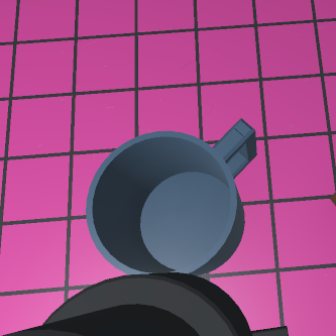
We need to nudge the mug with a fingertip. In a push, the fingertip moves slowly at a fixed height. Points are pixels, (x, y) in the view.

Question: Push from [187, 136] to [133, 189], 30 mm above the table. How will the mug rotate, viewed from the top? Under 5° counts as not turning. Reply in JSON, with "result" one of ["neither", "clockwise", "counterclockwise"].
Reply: {"result": "counterclockwise"}
